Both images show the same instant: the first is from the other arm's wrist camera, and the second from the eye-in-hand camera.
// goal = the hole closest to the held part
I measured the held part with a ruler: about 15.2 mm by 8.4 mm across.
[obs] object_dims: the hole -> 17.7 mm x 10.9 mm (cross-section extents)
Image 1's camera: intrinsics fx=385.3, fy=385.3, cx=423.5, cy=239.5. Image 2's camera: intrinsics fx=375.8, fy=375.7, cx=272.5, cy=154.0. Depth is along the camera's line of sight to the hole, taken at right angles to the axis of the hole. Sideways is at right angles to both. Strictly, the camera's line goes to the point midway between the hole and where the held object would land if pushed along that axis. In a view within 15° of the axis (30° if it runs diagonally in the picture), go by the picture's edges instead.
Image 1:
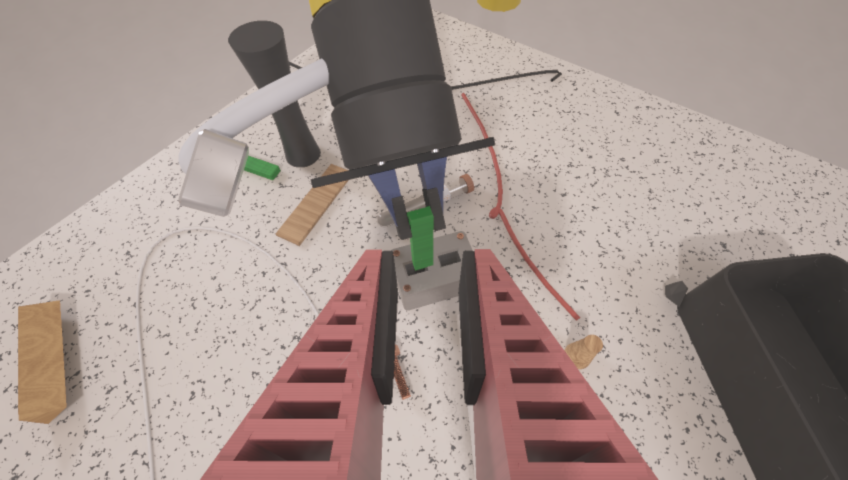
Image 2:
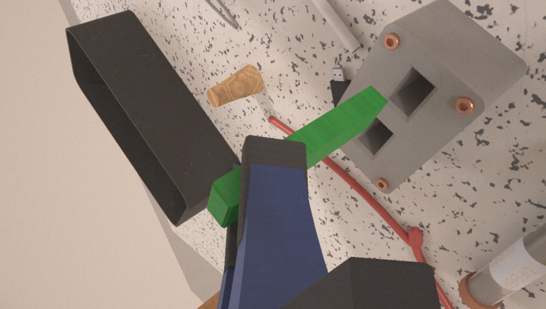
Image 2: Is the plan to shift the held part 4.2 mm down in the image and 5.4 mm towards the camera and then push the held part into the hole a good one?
Yes. It's already straight, so go ahead.
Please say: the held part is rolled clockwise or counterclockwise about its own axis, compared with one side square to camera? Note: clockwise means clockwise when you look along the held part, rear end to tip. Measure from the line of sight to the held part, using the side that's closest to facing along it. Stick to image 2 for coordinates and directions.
counterclockwise
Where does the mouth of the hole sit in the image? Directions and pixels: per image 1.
[416, 266]
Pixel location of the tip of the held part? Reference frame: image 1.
[422, 263]
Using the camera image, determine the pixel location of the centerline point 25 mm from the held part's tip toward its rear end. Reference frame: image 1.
[422, 248]
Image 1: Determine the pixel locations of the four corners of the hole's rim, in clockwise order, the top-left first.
[404, 264], [424, 258], [428, 269], [407, 275]
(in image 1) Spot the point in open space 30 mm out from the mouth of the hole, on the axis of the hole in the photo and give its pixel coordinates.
[415, 249]
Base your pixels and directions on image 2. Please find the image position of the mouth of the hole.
[408, 94]
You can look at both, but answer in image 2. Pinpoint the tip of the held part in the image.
[370, 106]
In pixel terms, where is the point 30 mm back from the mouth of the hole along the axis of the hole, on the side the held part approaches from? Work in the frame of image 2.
[358, 129]
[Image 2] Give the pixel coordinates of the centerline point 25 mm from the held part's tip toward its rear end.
[326, 135]
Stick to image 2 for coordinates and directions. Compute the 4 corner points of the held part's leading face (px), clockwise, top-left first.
[372, 87], [386, 100], [369, 123], [356, 111]
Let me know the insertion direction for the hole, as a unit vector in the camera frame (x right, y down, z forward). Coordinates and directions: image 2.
[0.73, -0.46, 0.50]
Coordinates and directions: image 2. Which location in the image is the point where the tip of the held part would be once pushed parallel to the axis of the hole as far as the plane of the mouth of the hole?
[391, 92]
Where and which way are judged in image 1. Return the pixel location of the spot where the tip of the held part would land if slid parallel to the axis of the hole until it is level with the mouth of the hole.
[423, 271]
